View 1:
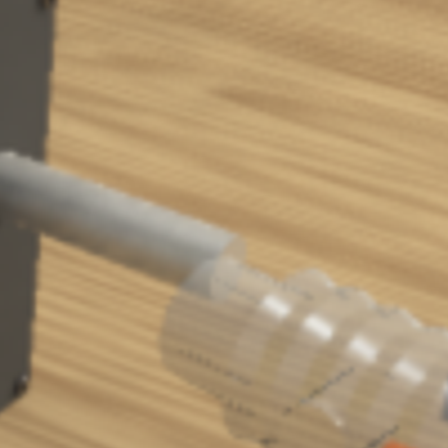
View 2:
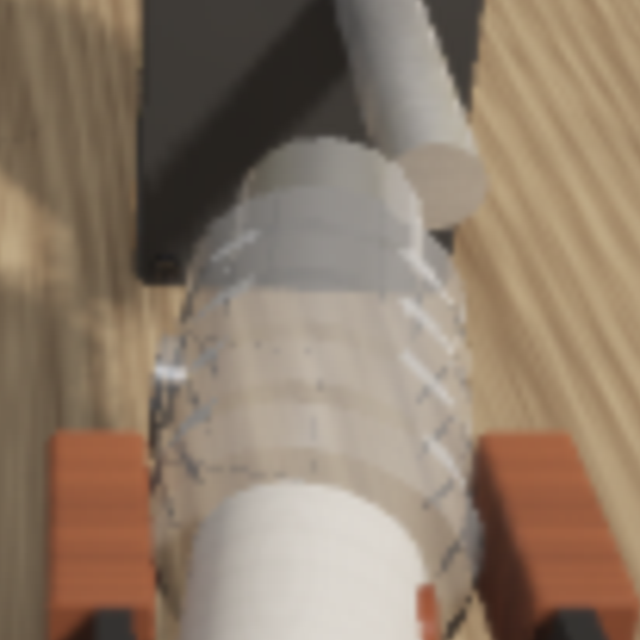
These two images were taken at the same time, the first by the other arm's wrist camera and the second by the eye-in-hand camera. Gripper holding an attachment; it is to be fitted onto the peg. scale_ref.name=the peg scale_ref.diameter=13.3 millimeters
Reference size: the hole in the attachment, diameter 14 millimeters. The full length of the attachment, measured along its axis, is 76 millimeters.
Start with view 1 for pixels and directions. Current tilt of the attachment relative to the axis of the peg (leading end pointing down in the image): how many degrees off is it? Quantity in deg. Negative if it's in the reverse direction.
-4
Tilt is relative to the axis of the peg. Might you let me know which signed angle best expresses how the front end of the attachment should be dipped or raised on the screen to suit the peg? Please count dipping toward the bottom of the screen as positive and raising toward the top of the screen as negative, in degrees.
+4°
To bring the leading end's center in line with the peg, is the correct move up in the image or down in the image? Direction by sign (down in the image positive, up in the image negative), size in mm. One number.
-10
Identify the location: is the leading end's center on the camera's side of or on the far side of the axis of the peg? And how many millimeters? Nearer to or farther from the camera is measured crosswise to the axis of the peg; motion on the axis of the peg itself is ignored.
Camera's side, 10 mm
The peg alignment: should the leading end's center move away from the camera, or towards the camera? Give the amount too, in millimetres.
Away, 10 mm
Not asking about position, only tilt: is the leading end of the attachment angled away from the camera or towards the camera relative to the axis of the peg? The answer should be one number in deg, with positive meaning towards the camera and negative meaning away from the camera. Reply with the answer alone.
-8
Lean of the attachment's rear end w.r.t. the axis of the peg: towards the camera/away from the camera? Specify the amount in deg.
Towards, 8°
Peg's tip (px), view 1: (228, 269)
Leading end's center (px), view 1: (200, 315)
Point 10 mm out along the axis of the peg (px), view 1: (275, 287)
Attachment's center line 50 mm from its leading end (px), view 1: (435, 434)
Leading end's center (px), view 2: (328, 213)
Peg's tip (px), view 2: (434, 186)
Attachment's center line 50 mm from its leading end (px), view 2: (310, 512)
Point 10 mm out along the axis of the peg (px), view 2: (450, 234)
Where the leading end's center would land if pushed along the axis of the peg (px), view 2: (326, 203)
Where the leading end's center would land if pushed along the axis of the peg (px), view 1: (190, 311)
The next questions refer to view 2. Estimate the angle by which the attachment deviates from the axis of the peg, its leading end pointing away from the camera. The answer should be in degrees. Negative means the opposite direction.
3
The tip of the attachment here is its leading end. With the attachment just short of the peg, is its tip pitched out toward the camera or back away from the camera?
Back away from the camera
